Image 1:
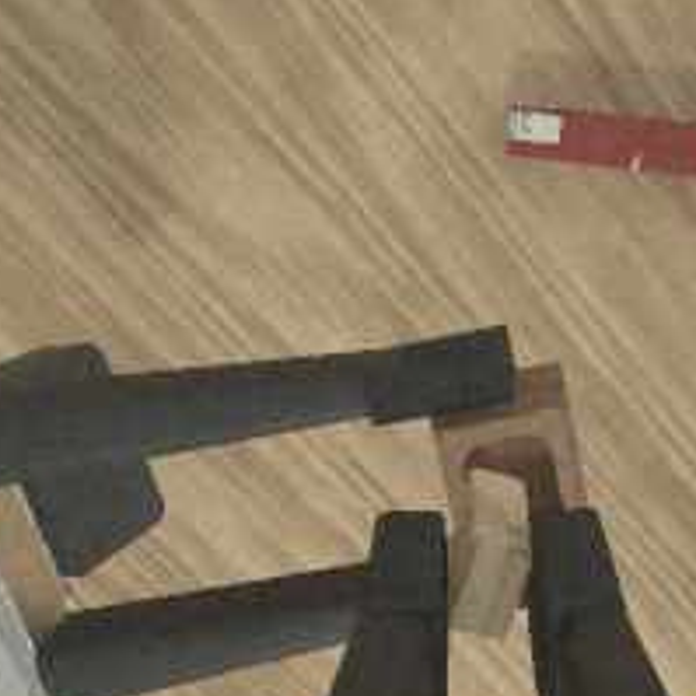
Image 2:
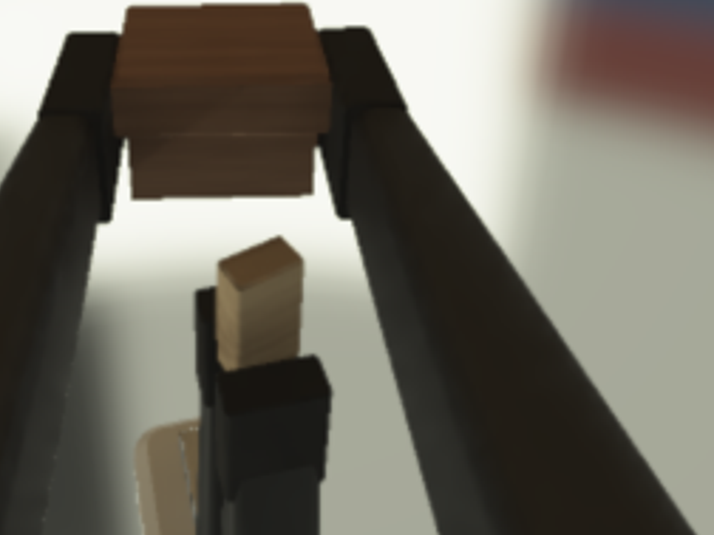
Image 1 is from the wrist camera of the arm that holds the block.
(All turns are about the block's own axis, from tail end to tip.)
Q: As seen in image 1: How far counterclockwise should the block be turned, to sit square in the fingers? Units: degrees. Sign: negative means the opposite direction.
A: +17
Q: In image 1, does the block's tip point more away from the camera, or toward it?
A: away
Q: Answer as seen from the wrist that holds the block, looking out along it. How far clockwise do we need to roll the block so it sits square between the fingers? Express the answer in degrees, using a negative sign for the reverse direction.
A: -17
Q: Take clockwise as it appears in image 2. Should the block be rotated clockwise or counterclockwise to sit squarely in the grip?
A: clockwise
